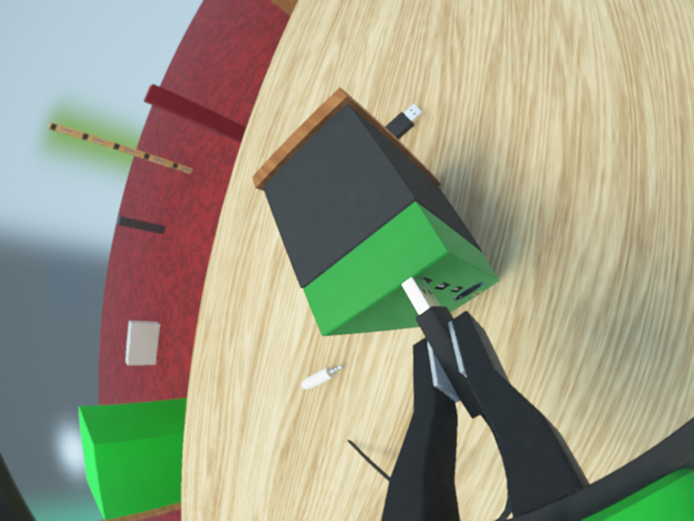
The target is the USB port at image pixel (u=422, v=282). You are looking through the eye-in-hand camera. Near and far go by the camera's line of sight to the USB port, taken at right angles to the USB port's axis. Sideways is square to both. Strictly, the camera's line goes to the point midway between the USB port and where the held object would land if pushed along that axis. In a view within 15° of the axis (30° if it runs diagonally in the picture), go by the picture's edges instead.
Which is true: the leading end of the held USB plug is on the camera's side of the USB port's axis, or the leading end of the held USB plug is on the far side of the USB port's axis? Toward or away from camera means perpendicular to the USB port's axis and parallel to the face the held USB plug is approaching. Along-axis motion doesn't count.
Camera's side
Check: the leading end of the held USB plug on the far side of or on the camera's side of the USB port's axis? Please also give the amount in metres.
Camera's side, 0.012 m
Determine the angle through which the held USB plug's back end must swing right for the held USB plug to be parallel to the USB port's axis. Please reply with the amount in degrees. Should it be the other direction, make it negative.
-2
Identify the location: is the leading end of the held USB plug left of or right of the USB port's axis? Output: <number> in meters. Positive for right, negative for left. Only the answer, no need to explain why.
-0.003
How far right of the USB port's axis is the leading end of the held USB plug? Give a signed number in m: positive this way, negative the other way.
-0.003
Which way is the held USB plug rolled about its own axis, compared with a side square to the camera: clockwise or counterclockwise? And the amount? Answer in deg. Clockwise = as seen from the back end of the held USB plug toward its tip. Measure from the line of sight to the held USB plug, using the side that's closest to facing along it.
Counterclockwise, 17°
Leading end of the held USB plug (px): x=413, y=281
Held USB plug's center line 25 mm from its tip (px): x=451, y=345
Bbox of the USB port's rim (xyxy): [410, 276, 433, 286]
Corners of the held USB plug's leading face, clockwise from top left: x=400, y=284, x=411, y=276, x=425, y=279, x=415, y=286
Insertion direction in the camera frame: [-0.40, -0.82, 0.41]
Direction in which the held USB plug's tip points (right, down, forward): [-0.42, -0.80, 0.43]
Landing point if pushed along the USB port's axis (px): x=411, y=278
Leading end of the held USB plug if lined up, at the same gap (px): x=424, y=285
